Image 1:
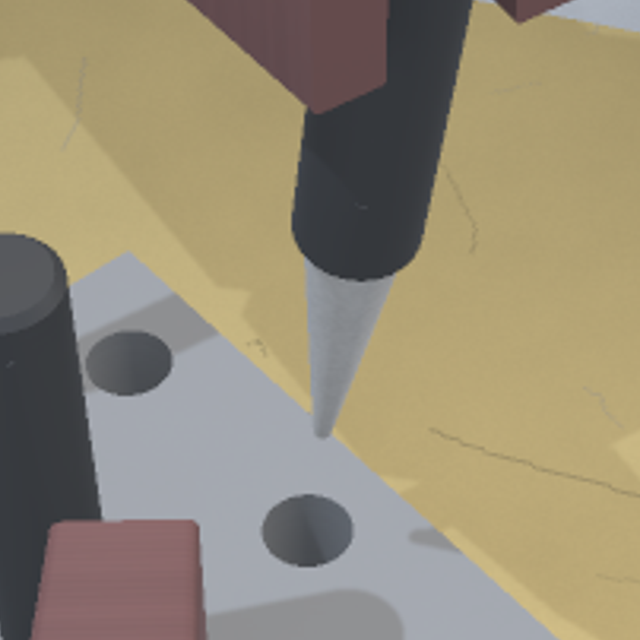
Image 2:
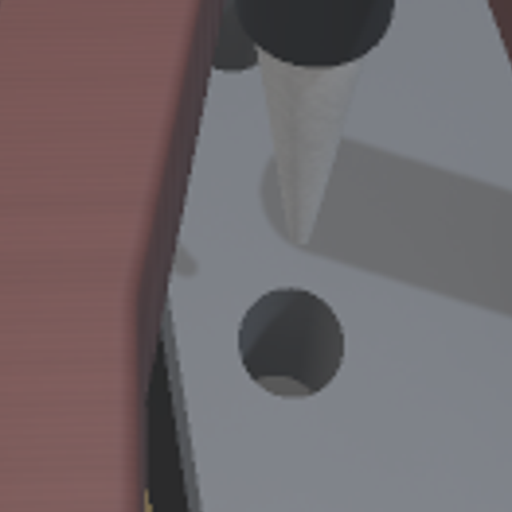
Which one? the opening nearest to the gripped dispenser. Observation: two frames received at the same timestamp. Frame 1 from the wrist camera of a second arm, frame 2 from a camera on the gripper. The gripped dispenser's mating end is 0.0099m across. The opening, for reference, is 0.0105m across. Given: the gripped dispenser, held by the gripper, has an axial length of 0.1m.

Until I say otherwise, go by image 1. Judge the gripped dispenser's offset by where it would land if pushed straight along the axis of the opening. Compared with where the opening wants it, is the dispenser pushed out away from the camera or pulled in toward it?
Pulled in
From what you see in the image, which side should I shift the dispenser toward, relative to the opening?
The left
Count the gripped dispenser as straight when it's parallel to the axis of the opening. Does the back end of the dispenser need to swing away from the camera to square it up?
Yes
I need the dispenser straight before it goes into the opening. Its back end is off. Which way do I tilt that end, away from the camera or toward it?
Away from the camera.
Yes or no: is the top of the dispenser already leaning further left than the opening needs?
no
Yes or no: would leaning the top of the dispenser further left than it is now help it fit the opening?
yes
